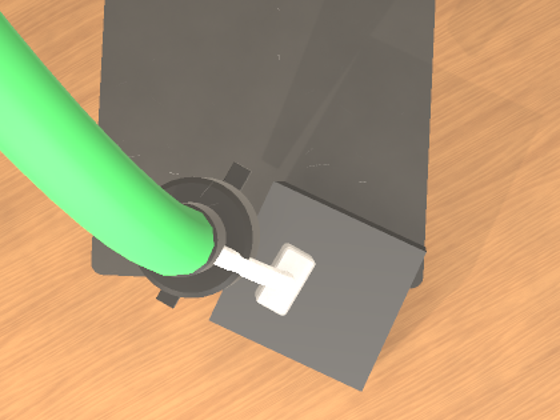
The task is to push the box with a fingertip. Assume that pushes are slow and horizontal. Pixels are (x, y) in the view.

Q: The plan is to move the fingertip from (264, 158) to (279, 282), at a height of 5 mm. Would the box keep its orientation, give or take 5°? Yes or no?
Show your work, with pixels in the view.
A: In the view, it goes mostly down.
The center of mass is at (321, 282). Projected to the push's height, it's at (324, 279).
The push's line passes left of the center of mass.
Pushing down, left of the center of mass, turns it counterclockwise.
Answer: No
